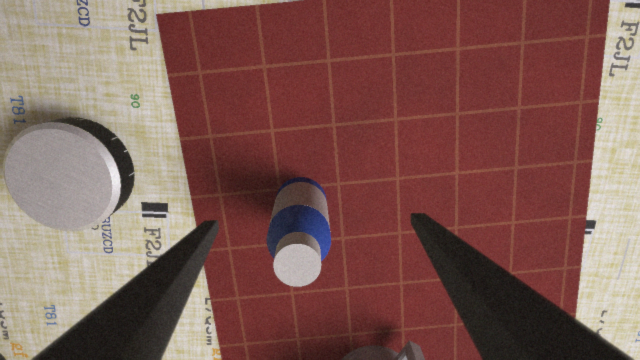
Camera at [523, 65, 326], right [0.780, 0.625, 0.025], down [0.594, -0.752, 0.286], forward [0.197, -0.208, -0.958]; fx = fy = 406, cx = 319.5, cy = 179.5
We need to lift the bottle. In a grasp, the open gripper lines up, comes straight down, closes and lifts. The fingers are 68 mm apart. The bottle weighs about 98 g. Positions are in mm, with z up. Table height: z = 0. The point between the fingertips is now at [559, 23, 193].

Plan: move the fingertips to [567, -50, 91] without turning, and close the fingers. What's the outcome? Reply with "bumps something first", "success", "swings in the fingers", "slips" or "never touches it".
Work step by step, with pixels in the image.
Open fingertips: [198, 253] and [305, 249]
Their height above the table: 91 mm
Way in: a finger hits the bottle at [304, 263].
Answer: bumps something first
